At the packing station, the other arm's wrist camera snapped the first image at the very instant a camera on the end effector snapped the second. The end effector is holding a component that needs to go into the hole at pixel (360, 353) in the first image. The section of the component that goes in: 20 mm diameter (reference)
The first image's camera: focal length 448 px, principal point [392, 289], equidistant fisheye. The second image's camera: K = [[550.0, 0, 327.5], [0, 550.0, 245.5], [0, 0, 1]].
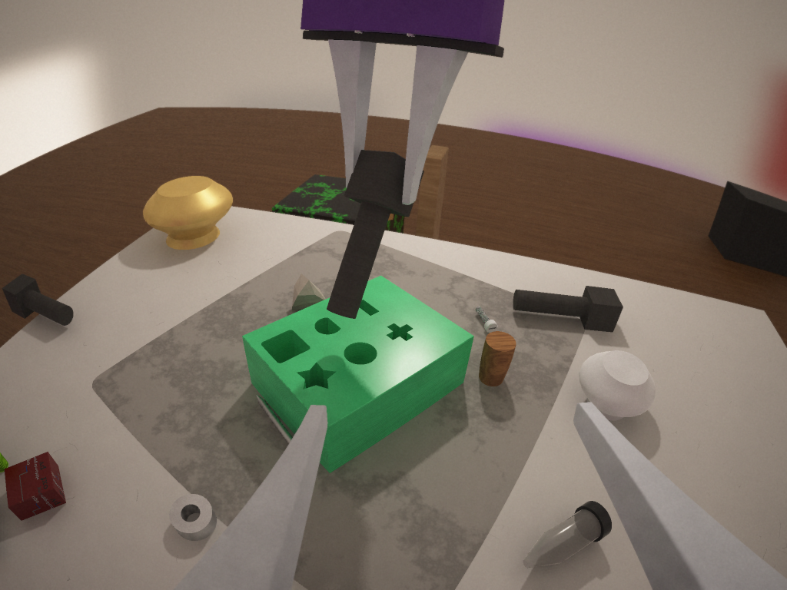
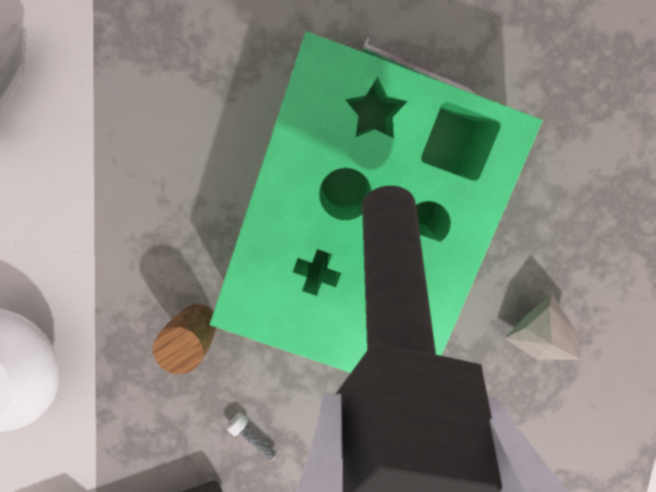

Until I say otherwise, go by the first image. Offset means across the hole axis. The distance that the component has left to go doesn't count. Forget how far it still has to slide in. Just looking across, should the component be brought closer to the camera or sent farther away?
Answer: closer
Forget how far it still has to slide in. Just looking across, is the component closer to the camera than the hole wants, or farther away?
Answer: farther away
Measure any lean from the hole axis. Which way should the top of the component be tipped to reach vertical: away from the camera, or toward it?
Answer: toward
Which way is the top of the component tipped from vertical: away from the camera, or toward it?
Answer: away
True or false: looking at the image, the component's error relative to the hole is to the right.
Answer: False
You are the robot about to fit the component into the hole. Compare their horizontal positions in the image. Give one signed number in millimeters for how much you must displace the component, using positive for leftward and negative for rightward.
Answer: -12.8 mm
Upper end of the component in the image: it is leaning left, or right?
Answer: right
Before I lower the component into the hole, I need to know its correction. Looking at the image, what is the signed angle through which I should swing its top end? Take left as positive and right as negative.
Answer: 18°
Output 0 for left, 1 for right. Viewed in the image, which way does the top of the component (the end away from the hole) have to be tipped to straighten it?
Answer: 0
